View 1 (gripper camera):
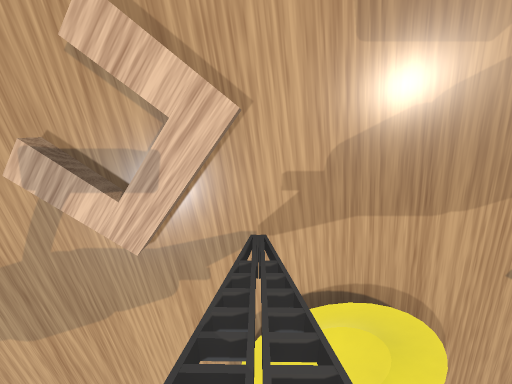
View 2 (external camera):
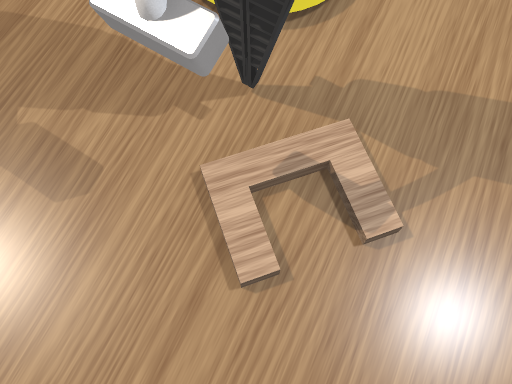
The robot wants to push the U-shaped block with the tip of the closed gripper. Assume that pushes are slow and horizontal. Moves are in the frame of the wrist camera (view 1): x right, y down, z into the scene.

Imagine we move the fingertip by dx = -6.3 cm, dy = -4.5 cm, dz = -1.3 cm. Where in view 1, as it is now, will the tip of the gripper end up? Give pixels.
(156, 171)

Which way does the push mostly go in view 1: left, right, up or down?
left

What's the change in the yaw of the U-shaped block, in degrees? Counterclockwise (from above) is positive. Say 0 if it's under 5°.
0

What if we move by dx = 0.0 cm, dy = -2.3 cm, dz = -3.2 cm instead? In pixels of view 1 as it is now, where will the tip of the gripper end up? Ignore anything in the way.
(259, 210)

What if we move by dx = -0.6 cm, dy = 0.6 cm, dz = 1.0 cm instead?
(250, 244)
